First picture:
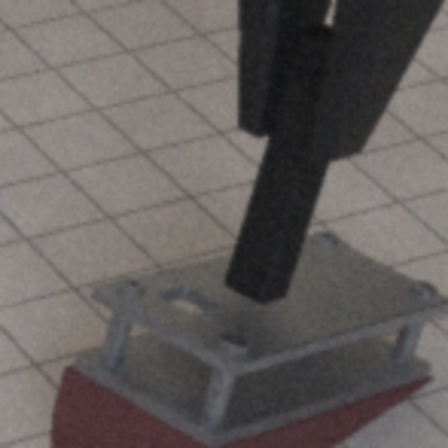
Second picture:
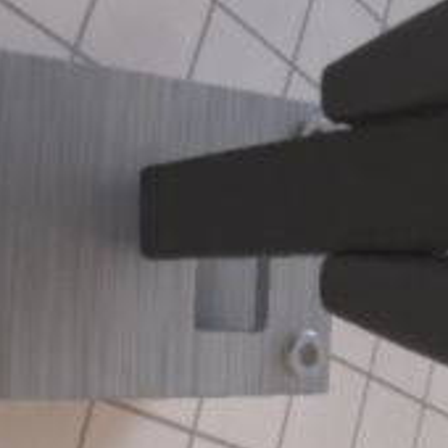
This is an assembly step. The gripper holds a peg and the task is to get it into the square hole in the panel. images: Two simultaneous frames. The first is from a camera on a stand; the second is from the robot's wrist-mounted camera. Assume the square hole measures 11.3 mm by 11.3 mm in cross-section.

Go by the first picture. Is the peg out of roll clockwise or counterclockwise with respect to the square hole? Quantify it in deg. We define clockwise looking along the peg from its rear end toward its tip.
Counterclockwise, 3°
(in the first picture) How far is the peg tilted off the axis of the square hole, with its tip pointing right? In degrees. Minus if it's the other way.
-1
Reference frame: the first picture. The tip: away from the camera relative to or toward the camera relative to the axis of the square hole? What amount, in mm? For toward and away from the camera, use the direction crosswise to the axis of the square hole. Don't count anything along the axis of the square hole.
Away, 4.7 mm
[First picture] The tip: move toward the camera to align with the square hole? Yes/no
Yes
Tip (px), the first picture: [254, 290]
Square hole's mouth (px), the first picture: [190, 300]
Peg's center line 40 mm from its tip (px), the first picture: [310, 115]
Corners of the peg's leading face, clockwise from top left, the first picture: [220, 284], [248, 275], [288, 296], [261, 305]
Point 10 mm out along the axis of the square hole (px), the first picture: [202, 257]
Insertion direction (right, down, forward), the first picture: [-0.22, 0.83, 0.52]
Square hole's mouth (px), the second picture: [233, 287]
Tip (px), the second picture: [180, 213]
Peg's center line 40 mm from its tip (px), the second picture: [416, 189]
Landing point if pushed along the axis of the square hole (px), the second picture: [162, 214]
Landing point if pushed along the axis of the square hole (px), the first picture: [249, 308]
